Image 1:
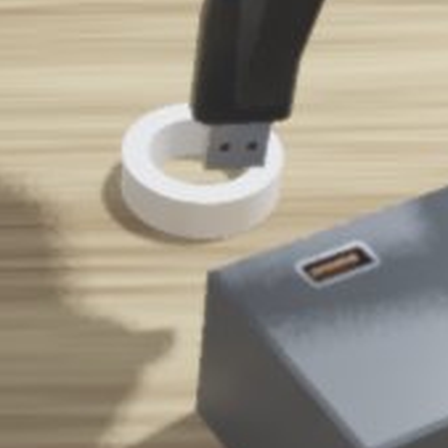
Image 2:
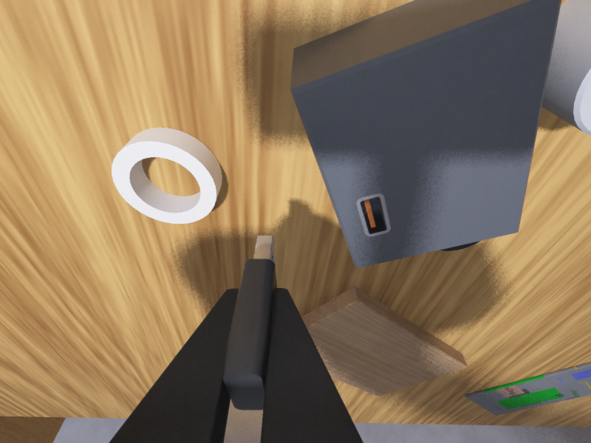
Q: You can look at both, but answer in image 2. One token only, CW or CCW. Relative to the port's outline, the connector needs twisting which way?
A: CCW
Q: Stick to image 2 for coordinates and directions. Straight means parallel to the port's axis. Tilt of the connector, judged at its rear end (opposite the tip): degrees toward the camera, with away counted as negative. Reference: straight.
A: 2°
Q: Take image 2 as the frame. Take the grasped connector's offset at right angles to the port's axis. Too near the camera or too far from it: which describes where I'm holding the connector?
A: Too far from it.
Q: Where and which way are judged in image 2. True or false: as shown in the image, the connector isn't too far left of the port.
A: False
